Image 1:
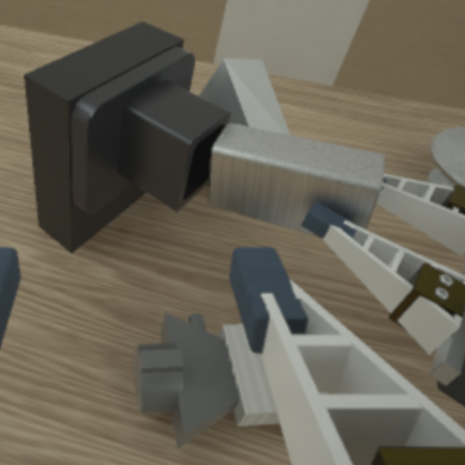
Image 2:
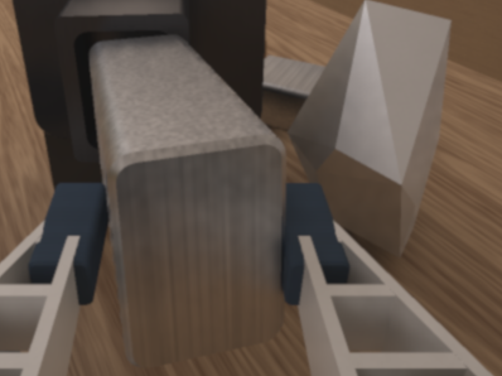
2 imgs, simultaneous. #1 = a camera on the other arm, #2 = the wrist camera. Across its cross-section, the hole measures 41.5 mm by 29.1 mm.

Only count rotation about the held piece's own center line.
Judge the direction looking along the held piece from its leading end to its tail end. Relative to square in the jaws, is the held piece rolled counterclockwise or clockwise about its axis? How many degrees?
clockwise, 3°
